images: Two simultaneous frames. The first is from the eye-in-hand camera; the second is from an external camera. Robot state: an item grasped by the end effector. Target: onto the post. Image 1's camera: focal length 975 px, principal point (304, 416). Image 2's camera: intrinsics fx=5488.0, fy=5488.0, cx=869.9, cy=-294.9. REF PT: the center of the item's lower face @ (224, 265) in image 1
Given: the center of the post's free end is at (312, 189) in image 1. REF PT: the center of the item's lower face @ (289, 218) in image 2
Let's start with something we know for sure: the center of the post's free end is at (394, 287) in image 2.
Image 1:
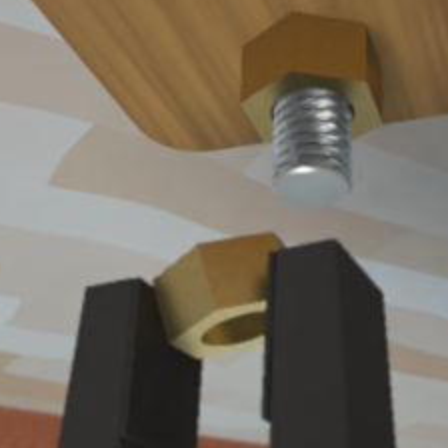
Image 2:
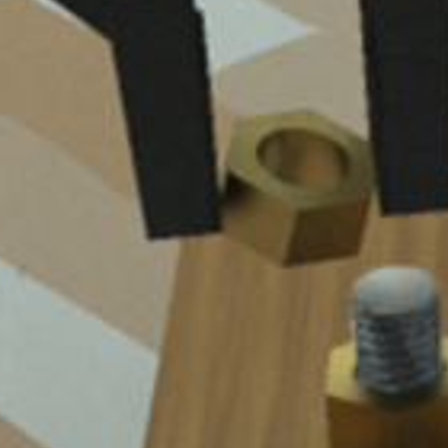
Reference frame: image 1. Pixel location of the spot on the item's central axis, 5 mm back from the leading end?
(235, 302)
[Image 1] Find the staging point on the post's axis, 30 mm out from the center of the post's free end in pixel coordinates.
(310, 425)
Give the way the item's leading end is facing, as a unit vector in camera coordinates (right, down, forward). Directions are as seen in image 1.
[-0.28, -0.94, 0.22]
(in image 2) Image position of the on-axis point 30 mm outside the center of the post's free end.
(377, 48)
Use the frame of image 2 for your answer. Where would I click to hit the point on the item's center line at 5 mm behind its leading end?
(297, 183)
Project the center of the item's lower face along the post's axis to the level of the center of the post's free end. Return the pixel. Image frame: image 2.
(294, 288)
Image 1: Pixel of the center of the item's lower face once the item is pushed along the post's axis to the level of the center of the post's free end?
(226, 200)
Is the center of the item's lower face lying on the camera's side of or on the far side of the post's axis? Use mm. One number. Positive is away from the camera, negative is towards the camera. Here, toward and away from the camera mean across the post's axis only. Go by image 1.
3.3
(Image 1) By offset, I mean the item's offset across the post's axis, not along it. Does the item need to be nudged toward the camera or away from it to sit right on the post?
Toward it
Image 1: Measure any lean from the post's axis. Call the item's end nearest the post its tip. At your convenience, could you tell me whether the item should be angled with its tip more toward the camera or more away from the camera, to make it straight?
Away
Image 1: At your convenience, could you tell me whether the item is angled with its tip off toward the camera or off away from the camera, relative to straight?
Toward
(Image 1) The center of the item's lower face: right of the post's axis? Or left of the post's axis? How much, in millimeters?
10.6 mm left
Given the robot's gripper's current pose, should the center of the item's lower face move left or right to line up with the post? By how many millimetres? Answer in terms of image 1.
10.6 mm right
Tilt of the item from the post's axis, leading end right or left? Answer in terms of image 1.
left
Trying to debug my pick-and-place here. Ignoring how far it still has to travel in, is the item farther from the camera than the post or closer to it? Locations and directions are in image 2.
Farther
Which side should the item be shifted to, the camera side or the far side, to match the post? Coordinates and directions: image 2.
The camera side, 1.5 mm.
